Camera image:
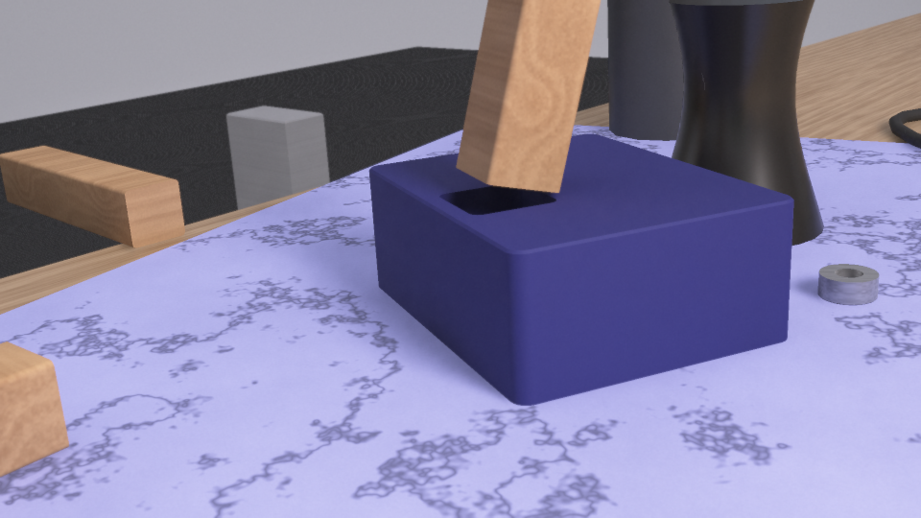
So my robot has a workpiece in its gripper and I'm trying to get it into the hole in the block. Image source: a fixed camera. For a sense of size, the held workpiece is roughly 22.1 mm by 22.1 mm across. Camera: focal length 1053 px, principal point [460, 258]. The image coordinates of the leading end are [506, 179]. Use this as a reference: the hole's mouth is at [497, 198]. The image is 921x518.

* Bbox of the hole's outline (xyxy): [435, 181, 560, 216]
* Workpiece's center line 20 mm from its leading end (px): [521, 106]
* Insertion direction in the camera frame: [0.05, 0.95, 0.31]
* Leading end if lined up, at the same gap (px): [496, 183]
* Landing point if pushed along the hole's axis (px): [507, 194]
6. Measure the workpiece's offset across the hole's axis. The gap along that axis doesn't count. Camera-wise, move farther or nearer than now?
Nearer
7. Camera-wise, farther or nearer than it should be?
Farther
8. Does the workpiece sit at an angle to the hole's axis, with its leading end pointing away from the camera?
No
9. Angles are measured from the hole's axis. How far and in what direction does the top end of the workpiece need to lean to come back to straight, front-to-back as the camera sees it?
5° toward the camera
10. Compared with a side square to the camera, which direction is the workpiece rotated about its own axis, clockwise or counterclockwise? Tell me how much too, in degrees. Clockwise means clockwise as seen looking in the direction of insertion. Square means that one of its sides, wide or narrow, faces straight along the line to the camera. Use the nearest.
Counterclockwise, 28°
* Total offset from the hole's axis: 4.6 mm
